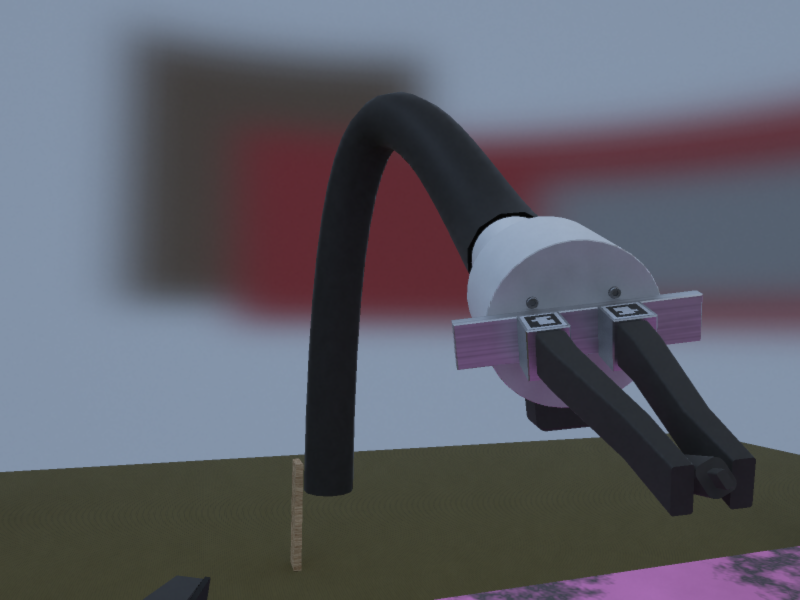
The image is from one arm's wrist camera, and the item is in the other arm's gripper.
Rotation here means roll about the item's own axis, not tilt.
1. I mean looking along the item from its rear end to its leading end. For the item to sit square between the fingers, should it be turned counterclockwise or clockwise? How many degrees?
counterclockwise, 22 deg

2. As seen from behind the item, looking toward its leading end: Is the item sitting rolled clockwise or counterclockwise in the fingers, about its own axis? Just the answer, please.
clockwise

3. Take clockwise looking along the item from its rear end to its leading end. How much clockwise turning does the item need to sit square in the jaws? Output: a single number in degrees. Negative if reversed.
-22
